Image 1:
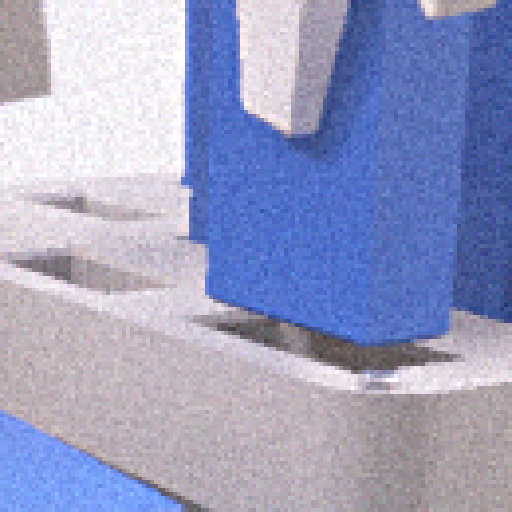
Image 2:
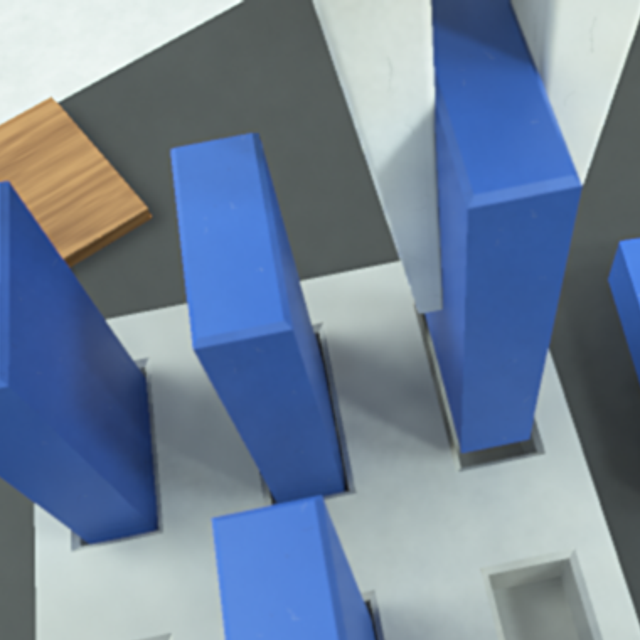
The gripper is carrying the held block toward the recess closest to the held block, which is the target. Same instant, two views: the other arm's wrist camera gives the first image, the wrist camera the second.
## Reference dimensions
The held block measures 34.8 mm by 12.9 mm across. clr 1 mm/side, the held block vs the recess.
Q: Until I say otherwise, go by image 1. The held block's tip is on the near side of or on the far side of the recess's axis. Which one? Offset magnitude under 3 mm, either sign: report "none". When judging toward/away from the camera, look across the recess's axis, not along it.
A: none

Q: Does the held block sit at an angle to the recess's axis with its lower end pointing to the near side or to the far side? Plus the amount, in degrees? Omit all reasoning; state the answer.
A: 0 deg
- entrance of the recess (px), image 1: [315, 337]
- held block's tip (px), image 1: [321, 319]
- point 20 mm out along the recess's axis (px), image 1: [322, 181]
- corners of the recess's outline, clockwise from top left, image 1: [190, 318], [279, 307], [454, 358], [358, 372]
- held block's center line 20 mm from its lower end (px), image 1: [329, 162]
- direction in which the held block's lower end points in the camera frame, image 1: [0.00, 0.95, 0.32]
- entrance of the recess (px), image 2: [476, 375]
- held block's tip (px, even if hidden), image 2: [473, 370]
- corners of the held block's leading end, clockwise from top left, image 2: [427, 307], [481, 296], [523, 438], [464, 450]
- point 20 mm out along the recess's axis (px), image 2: [480, 313]
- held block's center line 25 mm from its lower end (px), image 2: [477, 287]
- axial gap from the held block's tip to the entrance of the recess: 2.3 mm
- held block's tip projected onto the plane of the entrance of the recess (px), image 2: [472, 376]
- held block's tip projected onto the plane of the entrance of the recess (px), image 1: [320, 336]

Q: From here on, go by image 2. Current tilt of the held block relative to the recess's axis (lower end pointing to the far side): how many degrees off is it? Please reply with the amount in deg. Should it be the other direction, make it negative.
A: 0
